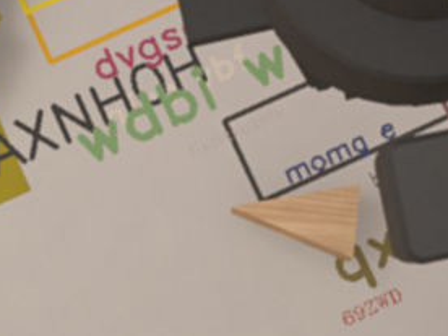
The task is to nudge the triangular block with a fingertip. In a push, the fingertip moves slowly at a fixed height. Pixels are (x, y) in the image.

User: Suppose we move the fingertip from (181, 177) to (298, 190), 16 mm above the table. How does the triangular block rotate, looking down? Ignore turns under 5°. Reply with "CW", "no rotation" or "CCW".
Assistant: no rotation
